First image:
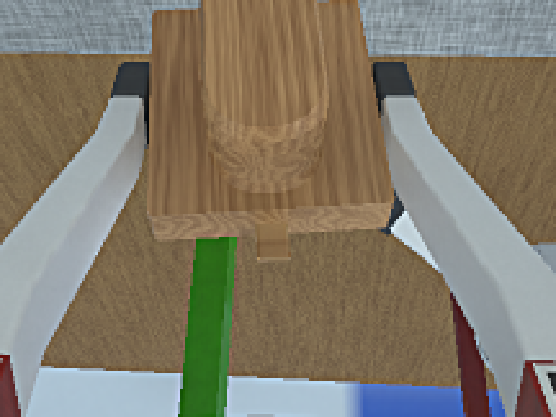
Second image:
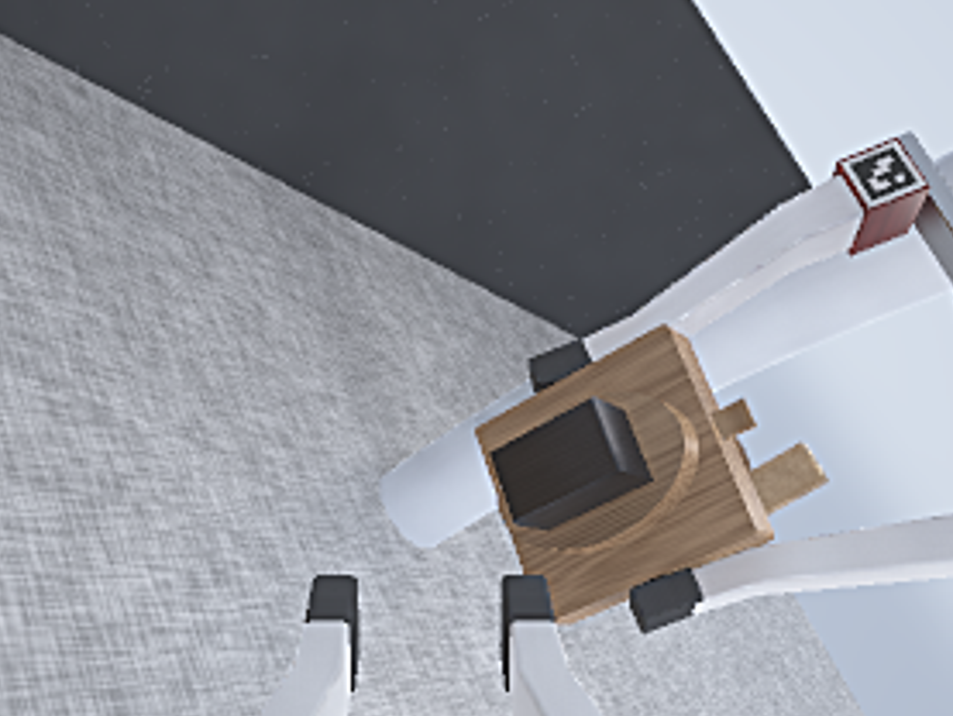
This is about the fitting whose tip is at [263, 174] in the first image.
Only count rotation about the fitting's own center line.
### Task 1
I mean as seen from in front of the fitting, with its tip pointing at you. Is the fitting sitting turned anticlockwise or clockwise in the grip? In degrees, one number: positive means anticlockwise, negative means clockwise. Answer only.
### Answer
-4

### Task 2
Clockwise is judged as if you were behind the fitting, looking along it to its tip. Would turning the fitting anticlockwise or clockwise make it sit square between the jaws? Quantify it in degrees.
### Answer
4 degrees clockwise

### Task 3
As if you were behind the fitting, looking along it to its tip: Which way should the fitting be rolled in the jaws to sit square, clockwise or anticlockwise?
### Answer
Clockwise

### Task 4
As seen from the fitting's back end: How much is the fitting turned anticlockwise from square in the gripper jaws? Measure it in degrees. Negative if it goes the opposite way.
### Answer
+4
